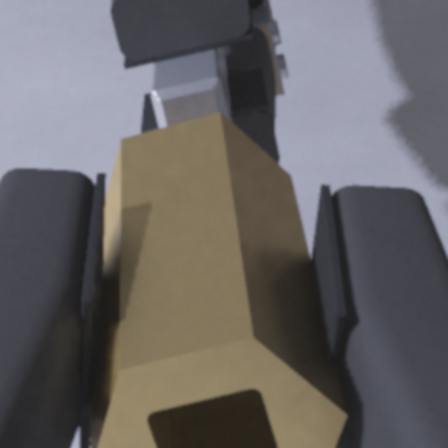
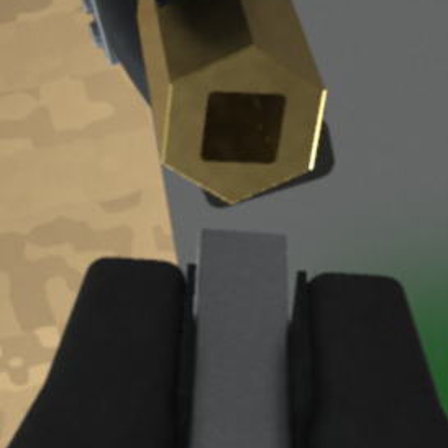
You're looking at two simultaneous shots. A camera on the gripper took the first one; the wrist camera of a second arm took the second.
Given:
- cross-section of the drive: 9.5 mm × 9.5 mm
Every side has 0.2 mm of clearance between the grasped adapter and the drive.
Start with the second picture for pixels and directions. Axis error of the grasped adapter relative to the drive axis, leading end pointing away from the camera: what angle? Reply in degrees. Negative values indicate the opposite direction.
1
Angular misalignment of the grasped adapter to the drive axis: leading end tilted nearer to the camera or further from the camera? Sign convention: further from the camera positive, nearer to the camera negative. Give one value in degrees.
1
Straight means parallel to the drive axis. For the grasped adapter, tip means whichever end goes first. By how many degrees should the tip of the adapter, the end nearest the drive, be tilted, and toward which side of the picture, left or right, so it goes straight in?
8° to the left
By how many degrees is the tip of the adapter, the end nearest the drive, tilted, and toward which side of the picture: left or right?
8° to the right
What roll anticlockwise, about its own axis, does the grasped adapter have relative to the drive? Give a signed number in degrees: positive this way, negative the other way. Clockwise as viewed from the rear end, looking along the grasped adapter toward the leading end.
3
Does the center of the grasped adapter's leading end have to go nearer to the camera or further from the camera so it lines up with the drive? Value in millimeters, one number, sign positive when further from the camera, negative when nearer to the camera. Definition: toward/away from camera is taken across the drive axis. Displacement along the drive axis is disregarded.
0
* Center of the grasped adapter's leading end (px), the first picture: (193, 199)
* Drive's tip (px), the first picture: (192, 119)
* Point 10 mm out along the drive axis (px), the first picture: (193, 142)
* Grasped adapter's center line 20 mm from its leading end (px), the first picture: (202, 292)
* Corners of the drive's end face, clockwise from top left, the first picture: (157, 98), (215, 85), (227, 140), (170, 153)
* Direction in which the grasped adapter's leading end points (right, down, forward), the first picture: [0.00, -0.48, 0.88]
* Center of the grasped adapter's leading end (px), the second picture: (242, 128)
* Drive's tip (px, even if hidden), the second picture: (240, 263)
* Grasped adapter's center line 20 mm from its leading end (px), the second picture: (224, 57)
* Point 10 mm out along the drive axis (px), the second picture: (241, 215)
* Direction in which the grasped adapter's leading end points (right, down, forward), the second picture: [0.07, 0.61, -0.79]
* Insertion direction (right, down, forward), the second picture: [-0.06, 0.60, -0.80]
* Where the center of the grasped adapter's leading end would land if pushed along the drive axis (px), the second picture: (240, 263)
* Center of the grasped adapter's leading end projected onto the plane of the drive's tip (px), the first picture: (192, 120)
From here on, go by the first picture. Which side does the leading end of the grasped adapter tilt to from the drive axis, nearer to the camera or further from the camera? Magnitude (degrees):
Nearer, 8°
